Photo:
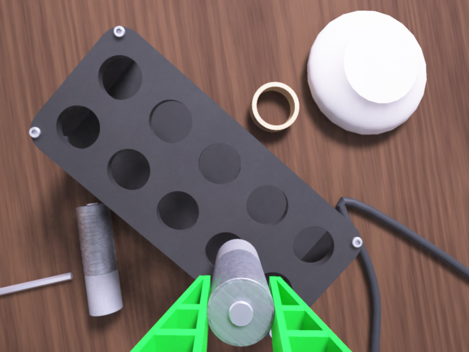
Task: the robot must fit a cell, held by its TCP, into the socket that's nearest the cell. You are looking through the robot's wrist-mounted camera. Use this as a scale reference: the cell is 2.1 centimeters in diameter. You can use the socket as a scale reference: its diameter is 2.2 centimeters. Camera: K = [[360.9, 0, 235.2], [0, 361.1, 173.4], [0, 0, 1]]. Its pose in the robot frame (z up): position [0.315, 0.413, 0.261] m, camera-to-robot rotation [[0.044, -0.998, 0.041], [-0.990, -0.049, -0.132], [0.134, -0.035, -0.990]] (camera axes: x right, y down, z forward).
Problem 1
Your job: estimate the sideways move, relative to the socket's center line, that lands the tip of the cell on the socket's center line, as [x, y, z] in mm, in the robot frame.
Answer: [0.5, 5.8, -0.5]
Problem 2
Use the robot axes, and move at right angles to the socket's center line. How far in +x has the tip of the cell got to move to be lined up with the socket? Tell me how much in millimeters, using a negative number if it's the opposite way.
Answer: 0.5
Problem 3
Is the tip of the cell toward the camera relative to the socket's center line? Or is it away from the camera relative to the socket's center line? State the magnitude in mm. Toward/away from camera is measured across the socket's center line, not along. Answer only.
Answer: 1.0 mm away
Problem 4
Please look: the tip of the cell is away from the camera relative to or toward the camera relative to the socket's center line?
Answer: away
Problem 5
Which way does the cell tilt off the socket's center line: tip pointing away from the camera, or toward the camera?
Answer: away
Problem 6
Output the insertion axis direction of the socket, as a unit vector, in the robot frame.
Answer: [0.13, -0.10, -0.99]
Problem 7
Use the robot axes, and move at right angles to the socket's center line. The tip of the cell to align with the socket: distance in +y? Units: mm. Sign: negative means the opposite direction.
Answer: 5.8
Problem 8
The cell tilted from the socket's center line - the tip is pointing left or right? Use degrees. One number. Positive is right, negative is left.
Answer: 1
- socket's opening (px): (225, 252)
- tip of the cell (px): (237, 260)
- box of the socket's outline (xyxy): [204, 232, 246, 272]
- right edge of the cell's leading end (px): (258, 259)
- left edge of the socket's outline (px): (204, 253)
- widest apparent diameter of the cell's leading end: 42 px
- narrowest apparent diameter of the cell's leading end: 42 px
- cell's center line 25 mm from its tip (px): (238, 273)
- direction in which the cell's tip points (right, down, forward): [-0.01, 0.01, 1.00]
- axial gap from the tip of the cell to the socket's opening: 9.5 mm
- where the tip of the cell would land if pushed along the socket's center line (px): (236, 254)
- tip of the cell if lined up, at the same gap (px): (225, 258)
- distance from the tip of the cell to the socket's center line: 5.9 mm
